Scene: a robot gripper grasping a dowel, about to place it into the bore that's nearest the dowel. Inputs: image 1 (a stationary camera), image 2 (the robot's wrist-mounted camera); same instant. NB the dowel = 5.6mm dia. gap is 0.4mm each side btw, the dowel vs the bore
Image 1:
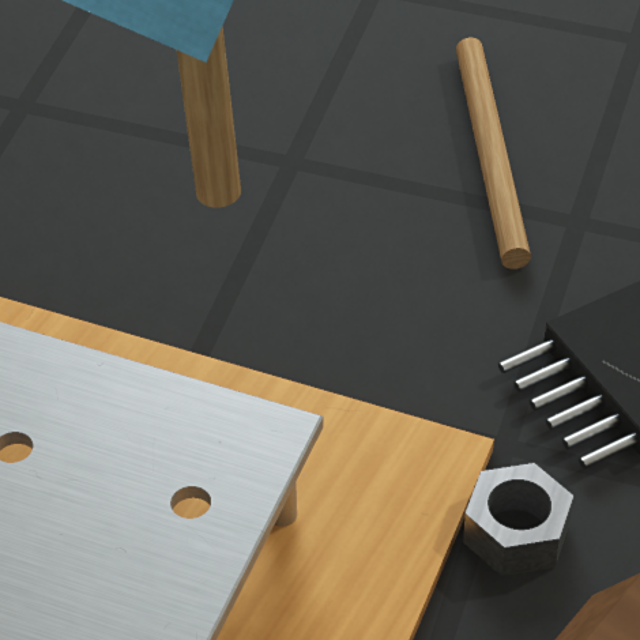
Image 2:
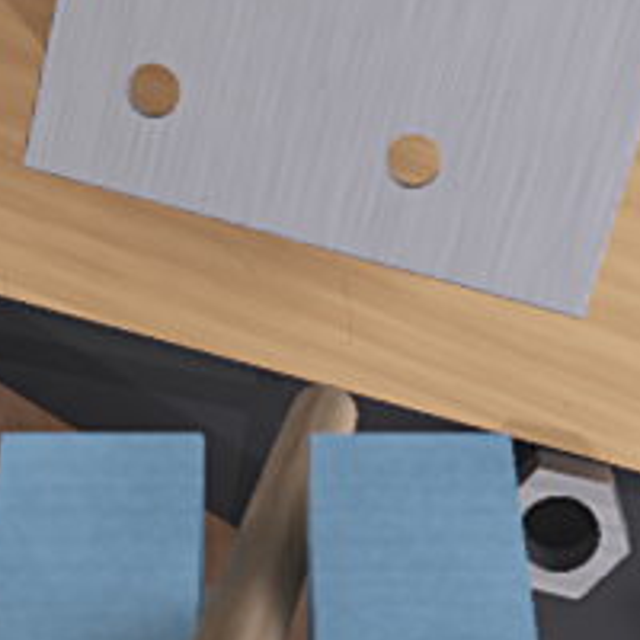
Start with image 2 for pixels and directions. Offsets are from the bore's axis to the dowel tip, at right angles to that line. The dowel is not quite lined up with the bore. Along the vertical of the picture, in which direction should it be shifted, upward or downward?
Upward
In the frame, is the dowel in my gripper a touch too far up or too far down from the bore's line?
down
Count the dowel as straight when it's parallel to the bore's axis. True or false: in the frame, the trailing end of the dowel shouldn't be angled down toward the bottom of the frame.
False
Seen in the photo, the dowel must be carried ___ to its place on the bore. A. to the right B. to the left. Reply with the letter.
A
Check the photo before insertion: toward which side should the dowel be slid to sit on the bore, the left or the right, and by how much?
The right, 3 mm
